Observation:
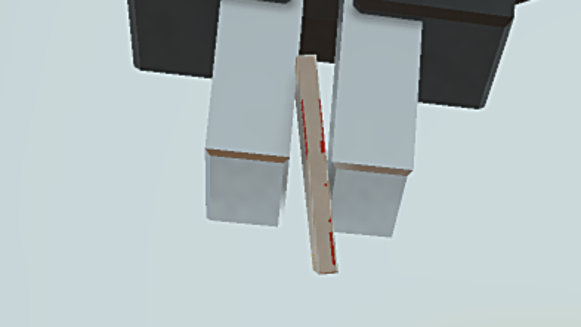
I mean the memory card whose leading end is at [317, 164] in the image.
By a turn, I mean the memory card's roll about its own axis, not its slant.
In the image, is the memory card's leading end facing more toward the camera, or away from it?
toward
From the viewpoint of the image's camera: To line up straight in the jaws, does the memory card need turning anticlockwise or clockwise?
clockwise
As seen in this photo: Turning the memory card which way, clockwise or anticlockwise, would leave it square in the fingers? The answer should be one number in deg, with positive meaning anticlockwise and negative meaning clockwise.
-11
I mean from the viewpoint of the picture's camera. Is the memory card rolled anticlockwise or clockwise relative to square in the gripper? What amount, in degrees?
11 deg anticlockwise
